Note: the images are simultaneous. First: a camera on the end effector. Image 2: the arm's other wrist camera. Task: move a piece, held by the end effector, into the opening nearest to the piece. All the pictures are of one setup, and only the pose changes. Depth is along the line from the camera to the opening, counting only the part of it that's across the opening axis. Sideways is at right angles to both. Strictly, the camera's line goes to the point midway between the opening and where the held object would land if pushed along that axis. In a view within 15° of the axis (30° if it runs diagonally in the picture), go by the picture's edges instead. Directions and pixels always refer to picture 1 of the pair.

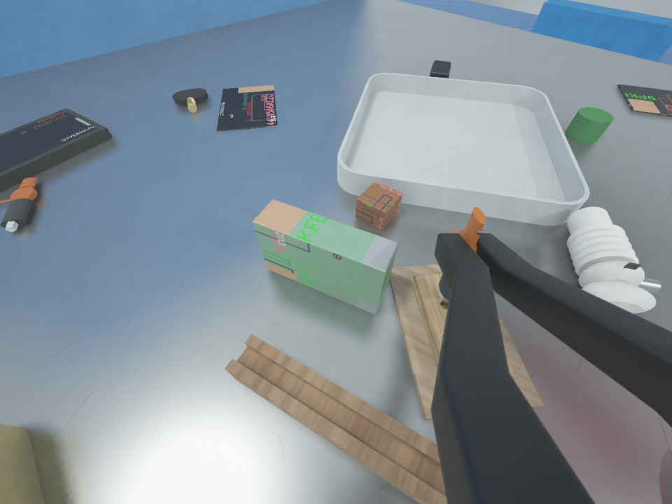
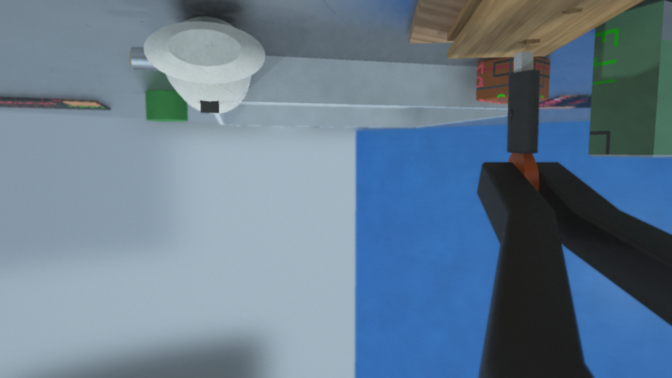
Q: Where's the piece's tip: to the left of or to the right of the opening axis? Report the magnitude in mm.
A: Left, 3.1 mm
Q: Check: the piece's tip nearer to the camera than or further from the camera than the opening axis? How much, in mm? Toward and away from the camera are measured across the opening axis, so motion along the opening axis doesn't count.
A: Further, 3.1 mm
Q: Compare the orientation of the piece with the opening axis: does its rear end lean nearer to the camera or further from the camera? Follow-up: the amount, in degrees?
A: Further, 1°
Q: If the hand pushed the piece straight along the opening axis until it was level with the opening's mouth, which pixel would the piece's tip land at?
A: (442, 296)
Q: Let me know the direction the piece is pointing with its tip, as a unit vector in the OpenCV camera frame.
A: [0.04, 0.65, 0.76]

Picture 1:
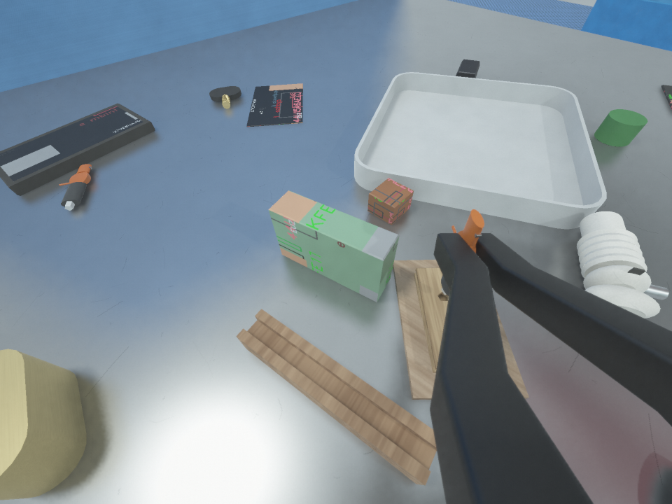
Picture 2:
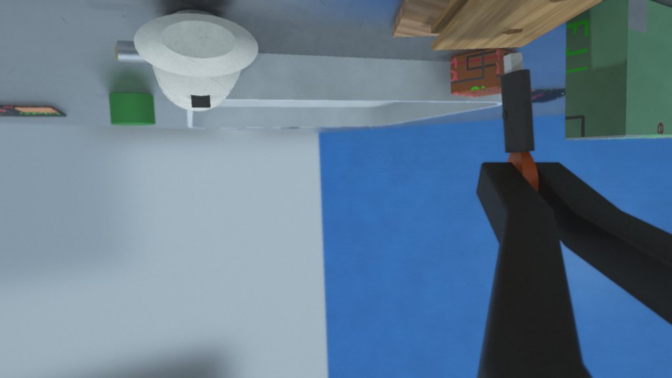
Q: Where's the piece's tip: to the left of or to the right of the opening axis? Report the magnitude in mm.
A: Left, 0.1 mm
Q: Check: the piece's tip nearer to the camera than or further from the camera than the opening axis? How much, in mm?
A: Nearer, 0.1 mm
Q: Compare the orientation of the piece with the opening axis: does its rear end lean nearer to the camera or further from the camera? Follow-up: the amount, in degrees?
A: Nearer, 3°
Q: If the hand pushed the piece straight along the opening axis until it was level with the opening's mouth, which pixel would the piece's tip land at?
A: (443, 296)
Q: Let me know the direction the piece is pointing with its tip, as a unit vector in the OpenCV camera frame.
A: [0.09, 0.60, 0.80]
